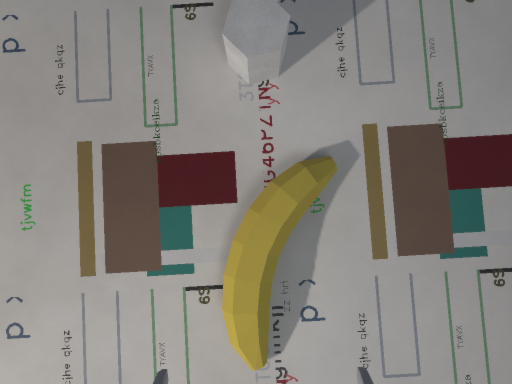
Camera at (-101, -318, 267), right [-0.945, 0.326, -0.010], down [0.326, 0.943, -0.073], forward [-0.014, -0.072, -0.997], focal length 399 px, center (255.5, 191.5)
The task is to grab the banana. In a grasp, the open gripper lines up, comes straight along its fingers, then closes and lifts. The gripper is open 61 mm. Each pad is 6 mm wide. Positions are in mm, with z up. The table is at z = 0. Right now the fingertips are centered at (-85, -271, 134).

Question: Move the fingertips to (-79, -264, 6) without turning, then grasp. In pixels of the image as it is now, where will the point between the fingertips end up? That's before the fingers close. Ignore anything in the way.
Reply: (254, 311)

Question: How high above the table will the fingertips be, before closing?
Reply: 6 mm

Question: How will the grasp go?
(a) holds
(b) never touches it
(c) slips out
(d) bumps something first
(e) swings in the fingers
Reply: a
